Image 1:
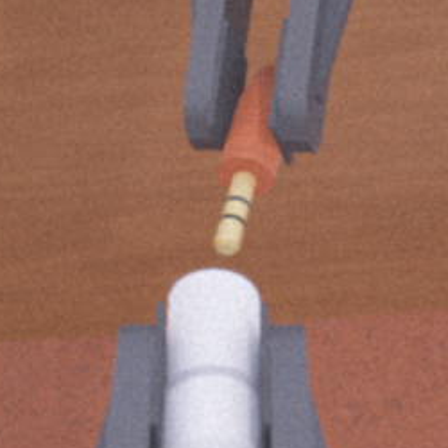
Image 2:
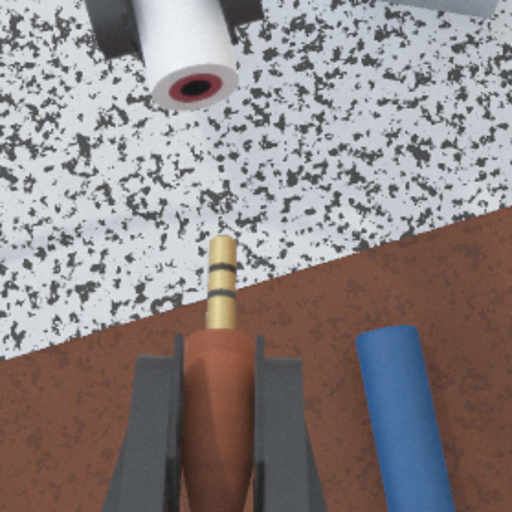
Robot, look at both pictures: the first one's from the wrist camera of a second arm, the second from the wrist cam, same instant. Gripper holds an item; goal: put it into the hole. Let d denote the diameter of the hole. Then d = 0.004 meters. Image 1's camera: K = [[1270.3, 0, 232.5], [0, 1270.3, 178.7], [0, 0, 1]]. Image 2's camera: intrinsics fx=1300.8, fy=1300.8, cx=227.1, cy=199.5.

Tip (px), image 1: (225, 249)
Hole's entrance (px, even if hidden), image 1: (213, 302)
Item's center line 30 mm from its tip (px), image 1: (265, 103)
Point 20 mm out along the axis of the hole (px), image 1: (215, 197)
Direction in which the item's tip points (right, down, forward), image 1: [-0.21, 0.72, -0.66]
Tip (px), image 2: (223, 239)
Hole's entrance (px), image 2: (195, 87)
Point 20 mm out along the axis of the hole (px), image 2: (227, 230)
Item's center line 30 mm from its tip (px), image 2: (217, 472)
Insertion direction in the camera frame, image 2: [-0.20, -0.89, 0.41]
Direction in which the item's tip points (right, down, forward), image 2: [0.02, -0.87, 0.49]
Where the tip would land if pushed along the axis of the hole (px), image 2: (195, 117)
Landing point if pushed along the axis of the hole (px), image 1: (224, 343)
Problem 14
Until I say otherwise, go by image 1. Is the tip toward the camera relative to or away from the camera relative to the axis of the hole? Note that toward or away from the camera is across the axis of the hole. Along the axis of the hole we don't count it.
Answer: Away
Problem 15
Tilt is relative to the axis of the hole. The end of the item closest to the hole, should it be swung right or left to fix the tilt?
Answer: It should be swung right.
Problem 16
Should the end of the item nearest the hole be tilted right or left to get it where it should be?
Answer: right
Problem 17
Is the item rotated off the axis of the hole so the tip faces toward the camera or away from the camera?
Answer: Away
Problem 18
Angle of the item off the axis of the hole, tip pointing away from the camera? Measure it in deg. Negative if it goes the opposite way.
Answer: 7
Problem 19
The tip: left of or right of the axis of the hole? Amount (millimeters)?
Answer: Right, 1.5 mm
